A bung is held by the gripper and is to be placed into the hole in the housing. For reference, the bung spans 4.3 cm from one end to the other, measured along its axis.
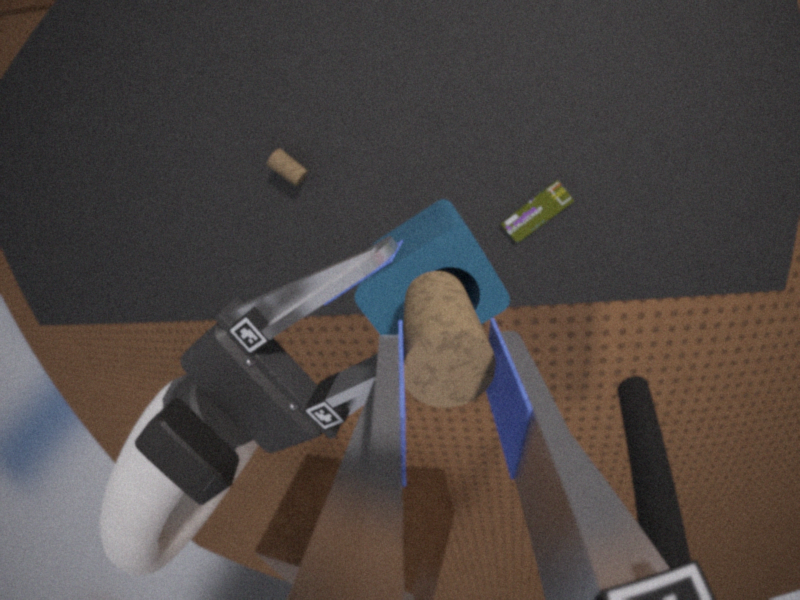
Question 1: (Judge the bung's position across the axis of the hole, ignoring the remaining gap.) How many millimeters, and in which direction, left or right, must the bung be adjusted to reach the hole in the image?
5.2 mm, right
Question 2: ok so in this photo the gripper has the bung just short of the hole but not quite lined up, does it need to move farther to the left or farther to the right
farther to the right
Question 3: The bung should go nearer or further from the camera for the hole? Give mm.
Further, 5.1 mm.
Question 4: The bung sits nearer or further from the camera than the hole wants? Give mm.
Nearer, 5.1 mm.
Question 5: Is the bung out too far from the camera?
No
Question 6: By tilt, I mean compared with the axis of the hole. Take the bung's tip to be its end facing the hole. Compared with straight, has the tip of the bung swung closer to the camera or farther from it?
closer
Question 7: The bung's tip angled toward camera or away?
toward
